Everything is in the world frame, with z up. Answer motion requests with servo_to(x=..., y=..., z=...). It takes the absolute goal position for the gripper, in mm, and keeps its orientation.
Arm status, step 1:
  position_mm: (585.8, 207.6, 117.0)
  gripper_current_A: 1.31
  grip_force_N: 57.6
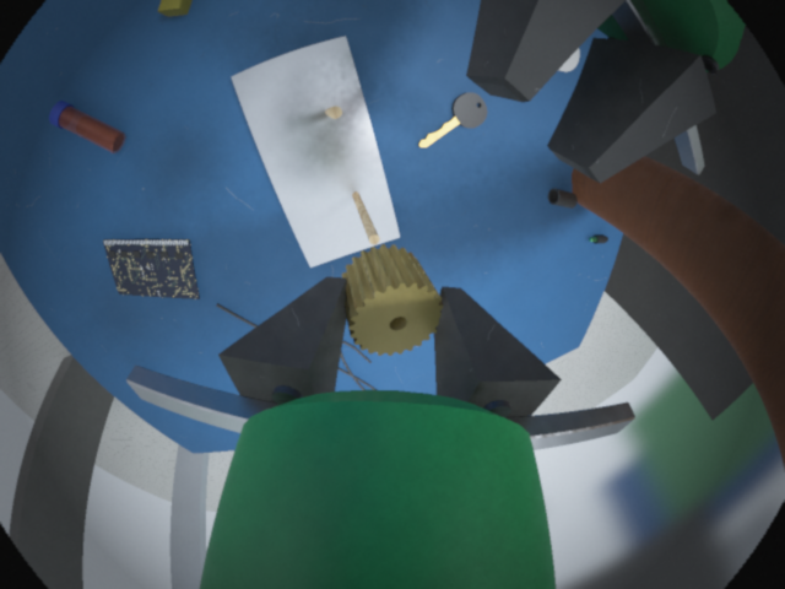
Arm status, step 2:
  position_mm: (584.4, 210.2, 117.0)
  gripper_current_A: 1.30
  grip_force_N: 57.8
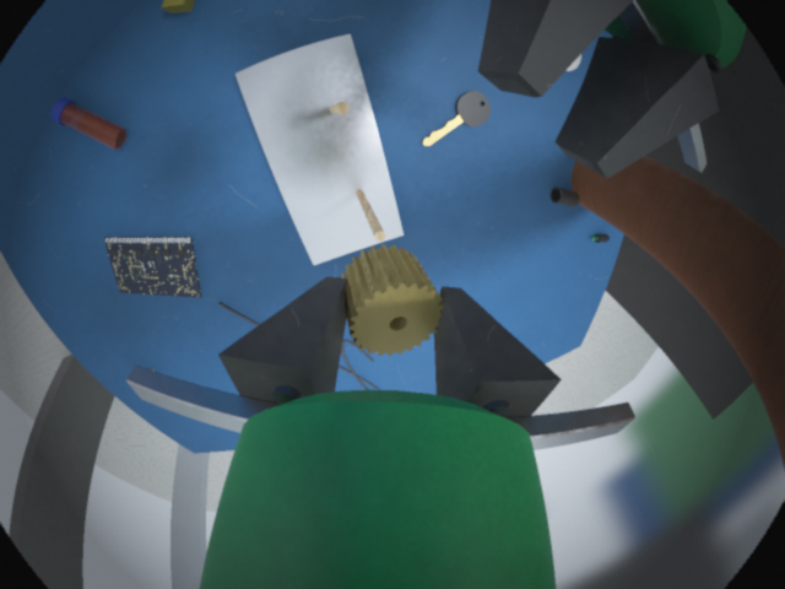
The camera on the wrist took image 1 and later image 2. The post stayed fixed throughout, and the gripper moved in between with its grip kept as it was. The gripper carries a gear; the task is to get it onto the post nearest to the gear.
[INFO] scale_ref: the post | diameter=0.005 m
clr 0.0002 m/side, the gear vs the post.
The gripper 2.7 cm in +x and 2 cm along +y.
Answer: servo_to(x=611.4, y=230.2, z=117.0)
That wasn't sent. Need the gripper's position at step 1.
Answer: (585.8, 207.6, 117.0)
